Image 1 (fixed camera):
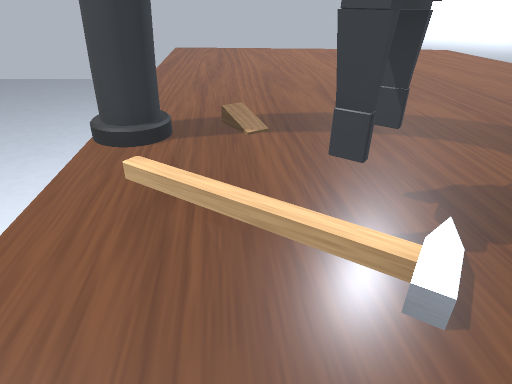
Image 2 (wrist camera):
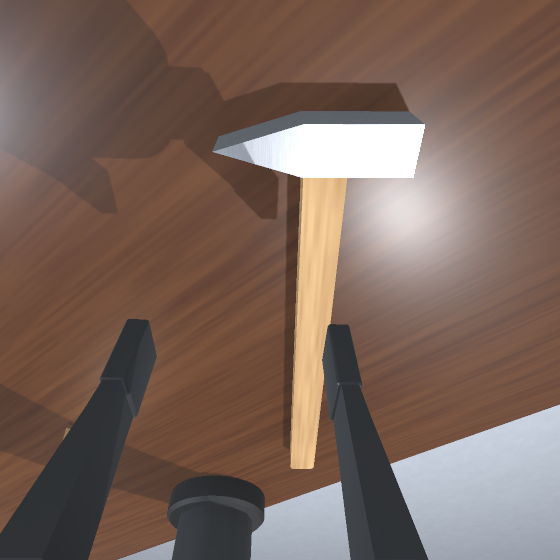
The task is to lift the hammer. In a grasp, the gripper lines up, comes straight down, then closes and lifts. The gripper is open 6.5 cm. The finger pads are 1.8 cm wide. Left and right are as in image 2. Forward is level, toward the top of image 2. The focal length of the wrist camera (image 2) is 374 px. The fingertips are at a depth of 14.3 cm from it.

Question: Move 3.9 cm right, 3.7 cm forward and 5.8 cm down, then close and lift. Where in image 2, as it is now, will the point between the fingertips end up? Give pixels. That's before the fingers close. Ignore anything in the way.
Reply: (332, 188)

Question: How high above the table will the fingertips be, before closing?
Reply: 0.6 cm

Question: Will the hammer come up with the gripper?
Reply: Yes.
